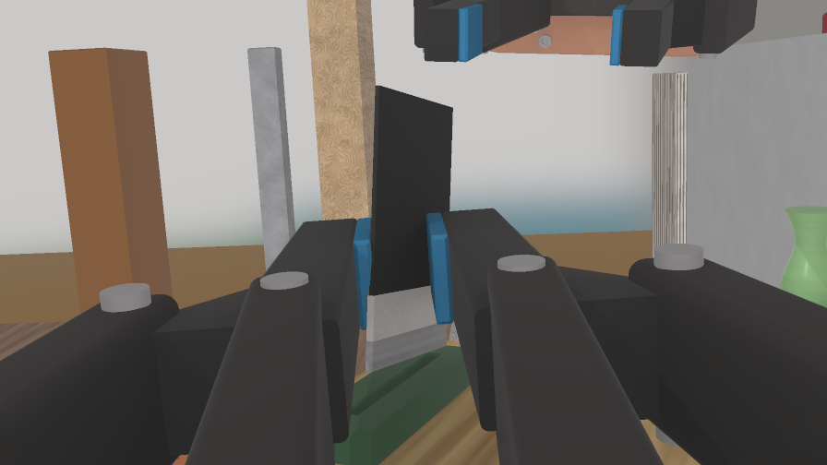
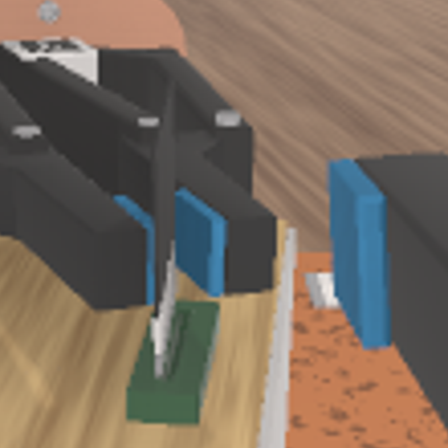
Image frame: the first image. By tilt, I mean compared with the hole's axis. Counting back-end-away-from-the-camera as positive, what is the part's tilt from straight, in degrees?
8 degrees
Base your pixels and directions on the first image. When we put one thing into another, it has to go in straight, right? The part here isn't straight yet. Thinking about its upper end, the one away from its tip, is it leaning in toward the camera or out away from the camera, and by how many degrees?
Out away from the camera, 8 degrees.
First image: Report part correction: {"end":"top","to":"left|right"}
{"end":"top","to":"left"}
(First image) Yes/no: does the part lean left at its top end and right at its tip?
no
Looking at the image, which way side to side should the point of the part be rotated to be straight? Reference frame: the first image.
Right
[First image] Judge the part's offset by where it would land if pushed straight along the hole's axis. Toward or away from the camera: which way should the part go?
Toward the camera
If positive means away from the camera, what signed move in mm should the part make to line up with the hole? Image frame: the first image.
-0.8 mm
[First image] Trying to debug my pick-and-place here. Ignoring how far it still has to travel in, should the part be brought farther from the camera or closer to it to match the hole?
Closer
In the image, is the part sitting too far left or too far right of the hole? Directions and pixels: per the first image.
Right
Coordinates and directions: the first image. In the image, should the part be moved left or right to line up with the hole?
Left
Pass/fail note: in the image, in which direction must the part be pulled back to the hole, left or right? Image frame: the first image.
Left
